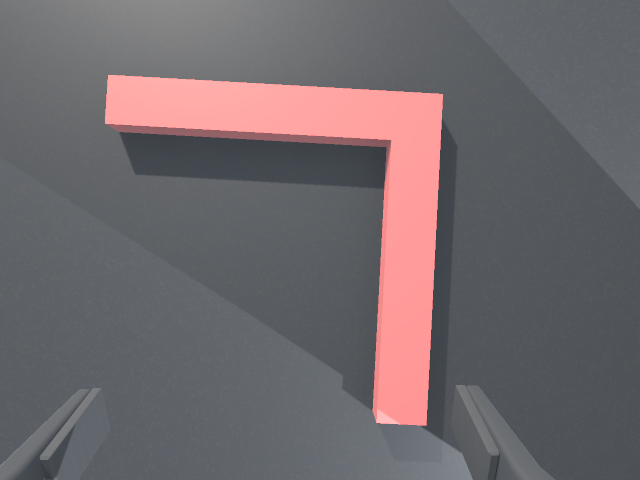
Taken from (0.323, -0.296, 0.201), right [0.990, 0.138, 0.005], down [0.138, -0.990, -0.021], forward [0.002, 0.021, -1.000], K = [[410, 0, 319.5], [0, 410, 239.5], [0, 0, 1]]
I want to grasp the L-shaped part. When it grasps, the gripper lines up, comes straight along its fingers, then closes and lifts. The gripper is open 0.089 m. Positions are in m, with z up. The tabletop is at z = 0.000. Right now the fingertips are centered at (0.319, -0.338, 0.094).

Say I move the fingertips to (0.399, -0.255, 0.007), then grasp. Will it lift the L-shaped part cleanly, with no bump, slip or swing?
No.

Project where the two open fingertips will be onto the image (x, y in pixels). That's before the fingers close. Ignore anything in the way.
(394, 185) and (581, 184)
